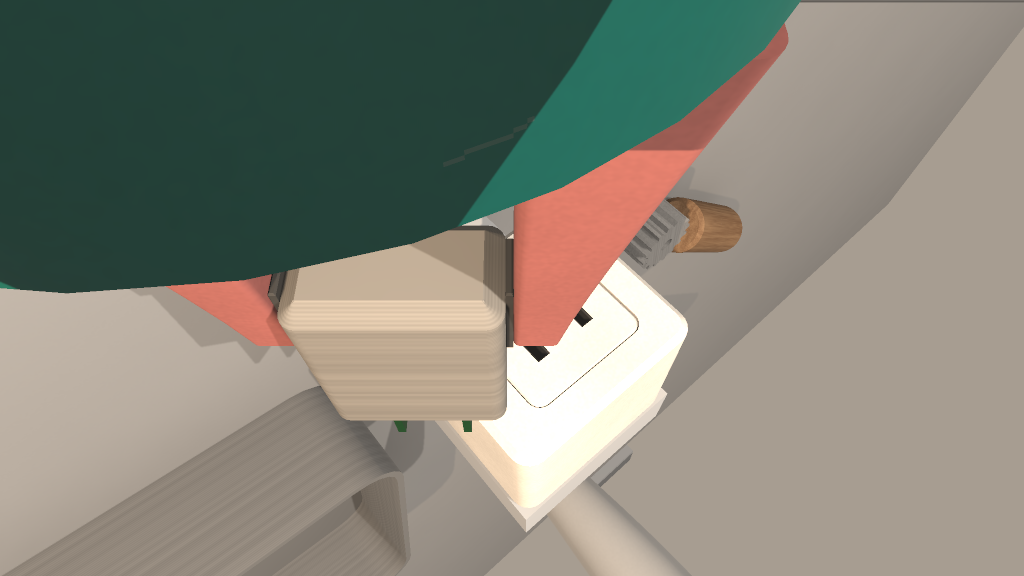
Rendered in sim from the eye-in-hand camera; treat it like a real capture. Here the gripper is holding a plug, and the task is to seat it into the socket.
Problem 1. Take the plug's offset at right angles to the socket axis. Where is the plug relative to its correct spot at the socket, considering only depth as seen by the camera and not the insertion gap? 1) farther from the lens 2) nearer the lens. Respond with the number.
2
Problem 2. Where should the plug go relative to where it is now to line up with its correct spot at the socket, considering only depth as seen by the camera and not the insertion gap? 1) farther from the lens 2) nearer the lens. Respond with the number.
1
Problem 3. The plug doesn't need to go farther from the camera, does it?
Yes, it does.
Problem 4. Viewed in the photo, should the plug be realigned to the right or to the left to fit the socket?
Right
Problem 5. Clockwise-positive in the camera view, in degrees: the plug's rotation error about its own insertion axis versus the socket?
40°
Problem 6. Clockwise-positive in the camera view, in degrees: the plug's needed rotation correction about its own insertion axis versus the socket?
-40°
